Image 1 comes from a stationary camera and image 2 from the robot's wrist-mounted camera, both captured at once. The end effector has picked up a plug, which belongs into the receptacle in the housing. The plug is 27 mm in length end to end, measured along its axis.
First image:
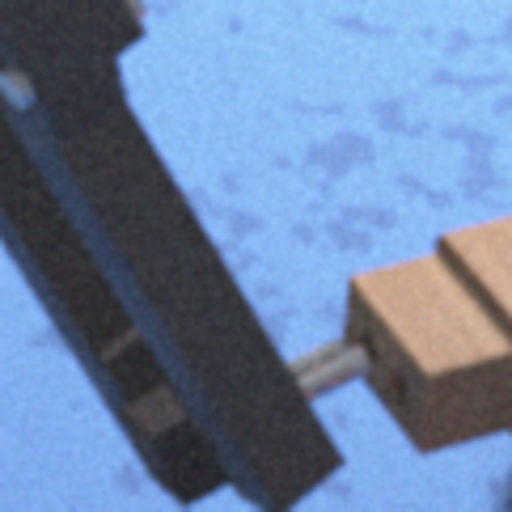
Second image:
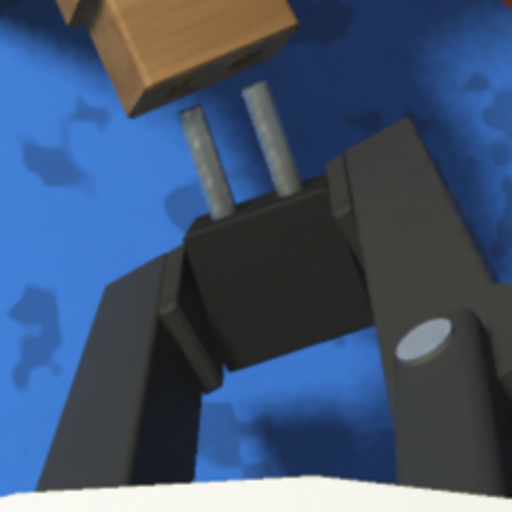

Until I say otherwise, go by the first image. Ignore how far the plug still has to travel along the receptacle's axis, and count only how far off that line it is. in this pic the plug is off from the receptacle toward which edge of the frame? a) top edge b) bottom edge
a
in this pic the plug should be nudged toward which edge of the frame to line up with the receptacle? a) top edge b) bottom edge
b
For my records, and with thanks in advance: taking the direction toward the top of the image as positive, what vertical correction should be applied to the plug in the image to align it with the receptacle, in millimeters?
-2.1 mm
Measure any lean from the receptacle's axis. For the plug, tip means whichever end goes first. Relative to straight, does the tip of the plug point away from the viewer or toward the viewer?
toward
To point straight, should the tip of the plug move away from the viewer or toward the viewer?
away
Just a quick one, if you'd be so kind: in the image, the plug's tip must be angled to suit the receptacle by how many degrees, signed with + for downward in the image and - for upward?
+11°
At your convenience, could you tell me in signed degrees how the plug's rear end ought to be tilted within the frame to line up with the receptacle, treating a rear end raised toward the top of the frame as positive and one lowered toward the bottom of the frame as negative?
+11°
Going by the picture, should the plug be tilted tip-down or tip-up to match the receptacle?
tip-down
